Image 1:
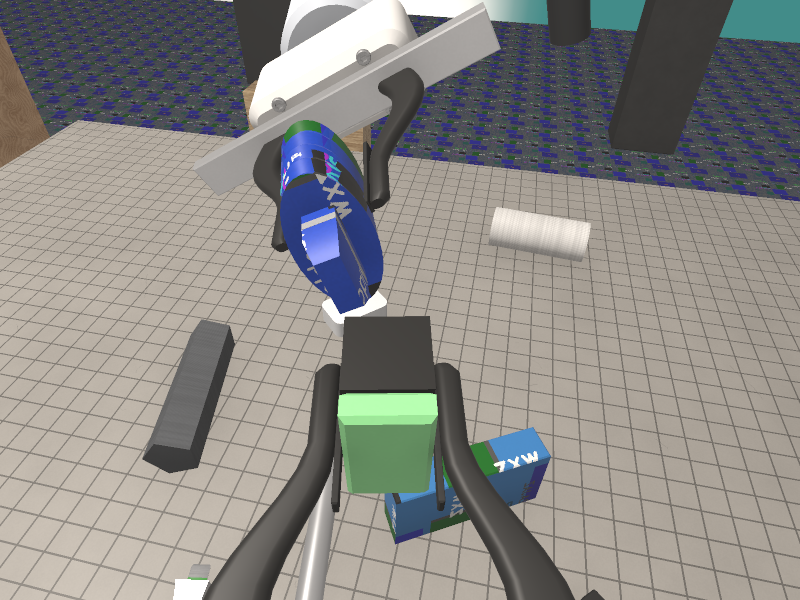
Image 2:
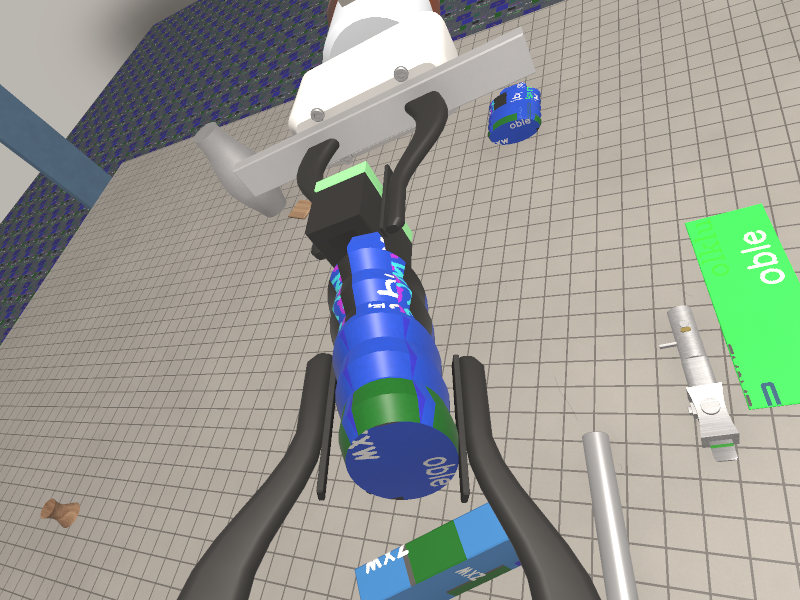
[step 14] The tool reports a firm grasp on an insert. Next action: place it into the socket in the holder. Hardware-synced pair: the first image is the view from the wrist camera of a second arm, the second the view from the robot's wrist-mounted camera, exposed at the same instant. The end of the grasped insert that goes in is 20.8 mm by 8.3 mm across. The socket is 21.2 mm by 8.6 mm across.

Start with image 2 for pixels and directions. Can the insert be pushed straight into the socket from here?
Not yet. Tilt the insert's rear end 10.5° left, pivoting on its tip. Roll it 18.1° counterclockwise, as seen from its rear end. Shift the insert 2.8 mm left and 14.4 mm away from the camera. Then guide it straight in.

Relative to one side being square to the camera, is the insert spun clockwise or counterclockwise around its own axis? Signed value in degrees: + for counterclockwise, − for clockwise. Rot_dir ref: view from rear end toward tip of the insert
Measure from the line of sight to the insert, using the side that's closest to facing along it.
5.2

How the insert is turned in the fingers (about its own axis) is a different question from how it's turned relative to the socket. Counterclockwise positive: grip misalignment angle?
+9.9°

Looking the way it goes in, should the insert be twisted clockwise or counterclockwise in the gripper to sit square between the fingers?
It should be twisted clockwise in the gripper.

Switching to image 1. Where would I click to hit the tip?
[339, 286]

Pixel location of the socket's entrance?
[387, 360]

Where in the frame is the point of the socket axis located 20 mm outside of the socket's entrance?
[387, 294]

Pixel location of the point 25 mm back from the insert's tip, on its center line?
[332, 227]

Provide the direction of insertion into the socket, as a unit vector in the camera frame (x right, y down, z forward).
[0.02, 0.72, -0.69]

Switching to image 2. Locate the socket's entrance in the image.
[360, 260]

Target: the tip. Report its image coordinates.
[371, 256]

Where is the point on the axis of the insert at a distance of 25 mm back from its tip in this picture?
[384, 340]

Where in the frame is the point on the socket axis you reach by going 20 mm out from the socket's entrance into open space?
[353, 316]

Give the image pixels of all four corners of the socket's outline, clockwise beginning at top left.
[326, 239], [353, 229], [391, 279], [365, 288]

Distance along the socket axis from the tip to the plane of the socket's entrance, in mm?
12.6 mm

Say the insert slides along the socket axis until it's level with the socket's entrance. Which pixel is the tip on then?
[374, 222]

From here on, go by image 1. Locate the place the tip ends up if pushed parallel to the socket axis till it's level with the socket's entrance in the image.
[336, 330]

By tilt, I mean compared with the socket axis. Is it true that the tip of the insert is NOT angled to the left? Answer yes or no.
yes

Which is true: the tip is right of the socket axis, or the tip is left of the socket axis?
left

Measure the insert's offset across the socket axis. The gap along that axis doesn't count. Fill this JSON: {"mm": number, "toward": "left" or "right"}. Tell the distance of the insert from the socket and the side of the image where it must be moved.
{"mm": 11.1, "toward": "right"}
